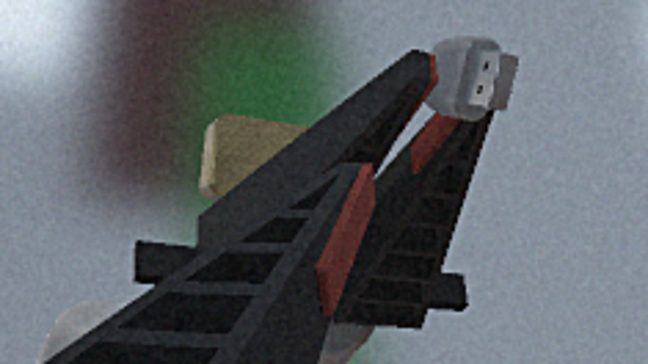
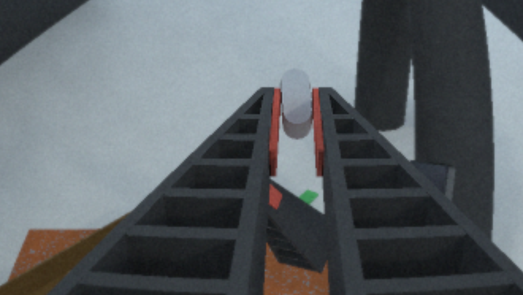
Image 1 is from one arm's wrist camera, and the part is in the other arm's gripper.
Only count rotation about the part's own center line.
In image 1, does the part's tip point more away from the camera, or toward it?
Toward
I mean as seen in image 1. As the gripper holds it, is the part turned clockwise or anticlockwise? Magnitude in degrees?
Clockwise, 4.3°
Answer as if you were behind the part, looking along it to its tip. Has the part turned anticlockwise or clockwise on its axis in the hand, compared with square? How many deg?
Anticlockwise, 4.3°
